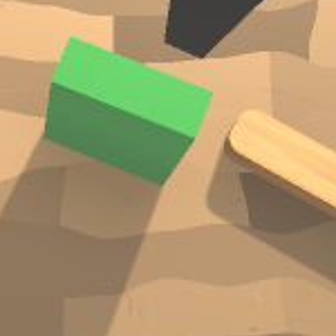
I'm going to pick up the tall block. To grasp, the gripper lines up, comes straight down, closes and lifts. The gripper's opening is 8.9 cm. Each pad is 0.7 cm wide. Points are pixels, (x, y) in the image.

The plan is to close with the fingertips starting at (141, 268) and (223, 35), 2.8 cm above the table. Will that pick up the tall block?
Yes.
